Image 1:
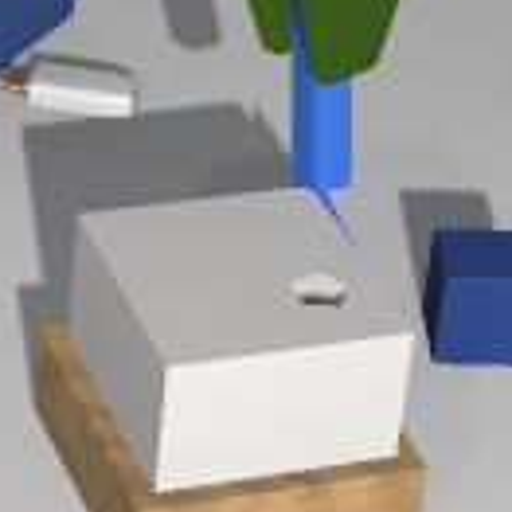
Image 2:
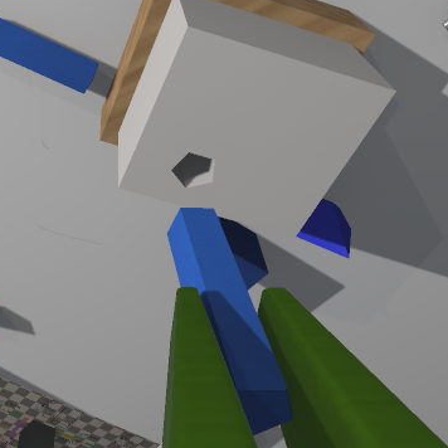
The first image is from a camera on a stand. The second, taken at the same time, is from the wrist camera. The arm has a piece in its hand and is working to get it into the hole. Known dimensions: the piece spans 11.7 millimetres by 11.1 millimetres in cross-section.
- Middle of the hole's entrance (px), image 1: (320, 290)
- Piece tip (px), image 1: (323, 177)
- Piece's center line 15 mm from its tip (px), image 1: (323, 107)
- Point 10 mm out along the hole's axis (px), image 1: (325, 247)
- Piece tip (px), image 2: (194, 225)
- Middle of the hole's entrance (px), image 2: (194, 170)
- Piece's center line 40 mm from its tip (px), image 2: (249, 390)
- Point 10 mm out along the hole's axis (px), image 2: (199, 193)
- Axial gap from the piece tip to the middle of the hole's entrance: 0.0305 m
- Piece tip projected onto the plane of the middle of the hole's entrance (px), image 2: (180, 148)
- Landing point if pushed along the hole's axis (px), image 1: (306, 311)

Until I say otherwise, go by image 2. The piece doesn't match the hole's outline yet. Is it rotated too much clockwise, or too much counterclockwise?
It's rotated too much counterclockwise.

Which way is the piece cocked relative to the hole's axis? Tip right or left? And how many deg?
Left, 5.4°

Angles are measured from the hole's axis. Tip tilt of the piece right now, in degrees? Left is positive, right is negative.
+5.4°

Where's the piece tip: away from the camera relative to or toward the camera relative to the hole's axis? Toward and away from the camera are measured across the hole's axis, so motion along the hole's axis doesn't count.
Toward

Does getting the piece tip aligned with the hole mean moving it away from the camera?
Yes

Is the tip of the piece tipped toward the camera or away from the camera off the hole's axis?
Away

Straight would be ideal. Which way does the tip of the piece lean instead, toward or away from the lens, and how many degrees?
Away from the lens, 2.4°
